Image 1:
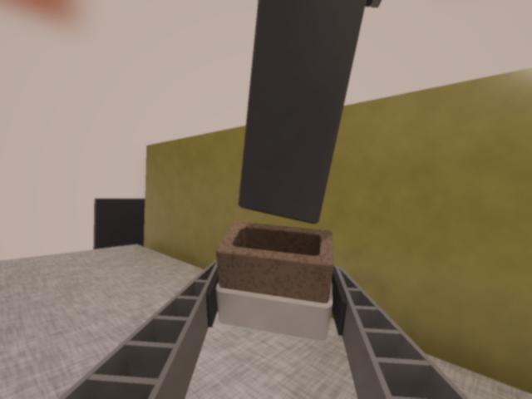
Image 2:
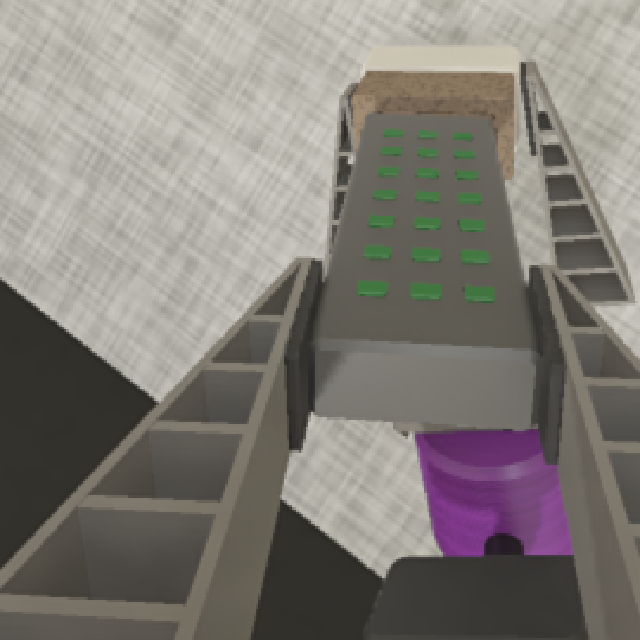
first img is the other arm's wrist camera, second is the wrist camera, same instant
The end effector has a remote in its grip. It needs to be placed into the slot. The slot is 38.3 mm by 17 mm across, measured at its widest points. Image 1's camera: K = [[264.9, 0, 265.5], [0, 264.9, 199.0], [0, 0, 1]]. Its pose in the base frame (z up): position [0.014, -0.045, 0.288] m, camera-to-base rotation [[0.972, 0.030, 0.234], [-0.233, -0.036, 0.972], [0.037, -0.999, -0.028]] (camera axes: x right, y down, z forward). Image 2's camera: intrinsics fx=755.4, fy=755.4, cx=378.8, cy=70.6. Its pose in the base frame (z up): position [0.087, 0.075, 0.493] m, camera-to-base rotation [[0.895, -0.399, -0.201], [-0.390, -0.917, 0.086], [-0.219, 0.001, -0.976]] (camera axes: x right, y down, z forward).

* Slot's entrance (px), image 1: (277, 239)
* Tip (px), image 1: (279, 211)
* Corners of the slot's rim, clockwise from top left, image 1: (241, 226), (320, 234), (320, 256), (230, 245)
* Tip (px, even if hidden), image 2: (427, 138)
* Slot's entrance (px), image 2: (432, 138)
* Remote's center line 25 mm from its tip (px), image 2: (426, 174)
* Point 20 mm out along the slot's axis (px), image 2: (424, 171)
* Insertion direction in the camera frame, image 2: [0.17, -0.37, 0.91]
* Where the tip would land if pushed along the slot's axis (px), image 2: (431, 120)
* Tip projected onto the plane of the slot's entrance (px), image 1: (278, 233)

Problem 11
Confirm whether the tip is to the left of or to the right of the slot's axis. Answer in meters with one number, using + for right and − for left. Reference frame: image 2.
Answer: -0.002

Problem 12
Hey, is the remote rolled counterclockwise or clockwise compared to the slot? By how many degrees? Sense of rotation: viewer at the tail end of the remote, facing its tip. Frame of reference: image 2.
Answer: Clockwise, 3.7°

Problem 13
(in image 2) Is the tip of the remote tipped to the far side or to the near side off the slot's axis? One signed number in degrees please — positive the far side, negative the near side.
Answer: 6.3

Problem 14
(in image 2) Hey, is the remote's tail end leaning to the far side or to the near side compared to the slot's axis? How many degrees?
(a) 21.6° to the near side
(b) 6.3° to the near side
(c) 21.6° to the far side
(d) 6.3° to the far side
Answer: b

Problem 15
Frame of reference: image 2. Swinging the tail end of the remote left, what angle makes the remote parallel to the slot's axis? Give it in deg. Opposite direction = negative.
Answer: 5.0

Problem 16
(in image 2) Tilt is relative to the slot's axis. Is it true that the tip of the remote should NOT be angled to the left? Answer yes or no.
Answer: yes

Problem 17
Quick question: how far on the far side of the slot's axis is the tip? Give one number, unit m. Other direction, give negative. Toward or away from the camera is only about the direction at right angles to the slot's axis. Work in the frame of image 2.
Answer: -0.006

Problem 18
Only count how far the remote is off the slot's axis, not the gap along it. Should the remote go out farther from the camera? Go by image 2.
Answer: Yes

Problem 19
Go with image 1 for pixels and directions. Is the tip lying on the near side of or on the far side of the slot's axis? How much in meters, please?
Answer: Far side, 0.006 m

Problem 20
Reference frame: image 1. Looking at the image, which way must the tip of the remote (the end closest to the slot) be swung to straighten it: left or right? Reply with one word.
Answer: right

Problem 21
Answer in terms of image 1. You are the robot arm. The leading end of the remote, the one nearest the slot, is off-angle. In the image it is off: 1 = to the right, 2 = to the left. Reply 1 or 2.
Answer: 2
